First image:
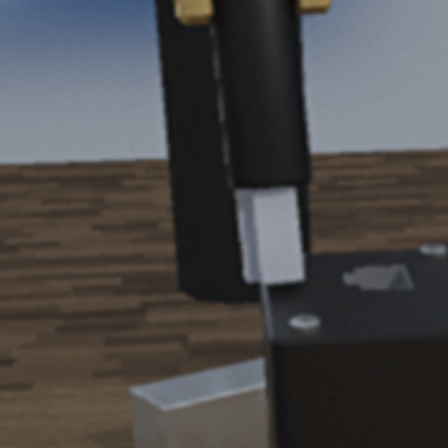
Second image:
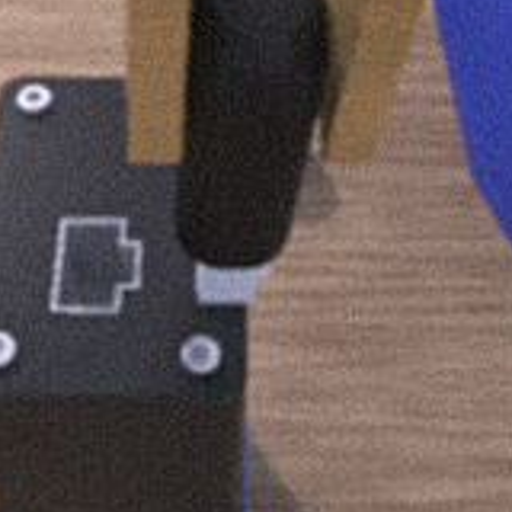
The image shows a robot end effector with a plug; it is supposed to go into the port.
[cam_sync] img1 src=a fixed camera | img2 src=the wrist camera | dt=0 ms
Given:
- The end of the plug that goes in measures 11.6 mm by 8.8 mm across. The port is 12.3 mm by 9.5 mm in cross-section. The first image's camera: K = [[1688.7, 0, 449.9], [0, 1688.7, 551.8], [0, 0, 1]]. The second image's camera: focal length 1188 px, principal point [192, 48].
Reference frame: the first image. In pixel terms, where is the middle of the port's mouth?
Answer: [383, 277]
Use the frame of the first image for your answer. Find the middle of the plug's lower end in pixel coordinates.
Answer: [280, 277]
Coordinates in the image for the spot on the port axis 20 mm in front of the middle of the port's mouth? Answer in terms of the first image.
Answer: [380, 154]
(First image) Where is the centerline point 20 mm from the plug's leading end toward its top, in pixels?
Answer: [267, 151]
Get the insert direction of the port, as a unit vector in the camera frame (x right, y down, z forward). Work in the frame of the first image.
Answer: [0.01, 0.91, 0.42]
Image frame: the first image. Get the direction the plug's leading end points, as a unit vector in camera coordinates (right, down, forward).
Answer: [0.07, 0.95, 0.32]
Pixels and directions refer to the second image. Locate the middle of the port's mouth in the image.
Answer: [89, 264]
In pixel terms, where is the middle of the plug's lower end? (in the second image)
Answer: [223, 259]
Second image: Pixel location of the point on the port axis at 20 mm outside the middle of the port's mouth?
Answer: [76, 171]
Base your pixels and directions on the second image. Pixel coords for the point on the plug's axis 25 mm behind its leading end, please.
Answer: [236, 161]
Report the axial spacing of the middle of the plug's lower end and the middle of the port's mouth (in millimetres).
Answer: 0.9 mm
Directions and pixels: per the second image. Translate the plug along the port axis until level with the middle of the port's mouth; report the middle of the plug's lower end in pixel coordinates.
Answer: [223, 263]
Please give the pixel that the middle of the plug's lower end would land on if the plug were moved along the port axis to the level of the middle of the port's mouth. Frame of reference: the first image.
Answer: [280, 283]
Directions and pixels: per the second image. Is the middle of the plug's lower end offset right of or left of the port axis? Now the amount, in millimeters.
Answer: right, 16.7 mm
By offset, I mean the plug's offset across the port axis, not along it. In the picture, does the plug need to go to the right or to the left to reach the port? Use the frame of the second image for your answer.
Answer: It needs to go to the left.
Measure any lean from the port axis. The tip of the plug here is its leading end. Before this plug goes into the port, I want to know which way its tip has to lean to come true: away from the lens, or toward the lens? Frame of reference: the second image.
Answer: Toward the lens
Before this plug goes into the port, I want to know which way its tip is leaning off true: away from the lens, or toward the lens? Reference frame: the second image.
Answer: Away from the lens
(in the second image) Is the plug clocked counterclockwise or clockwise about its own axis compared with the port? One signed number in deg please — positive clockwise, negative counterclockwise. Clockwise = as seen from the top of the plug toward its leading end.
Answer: -3
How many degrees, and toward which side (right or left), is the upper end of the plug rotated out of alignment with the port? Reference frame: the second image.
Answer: 2° to the right
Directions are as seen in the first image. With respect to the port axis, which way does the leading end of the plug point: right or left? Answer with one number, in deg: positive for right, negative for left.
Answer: 3
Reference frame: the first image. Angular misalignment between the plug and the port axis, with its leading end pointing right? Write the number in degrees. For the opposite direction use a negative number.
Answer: 3
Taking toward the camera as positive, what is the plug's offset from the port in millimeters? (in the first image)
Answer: 1.7 mm
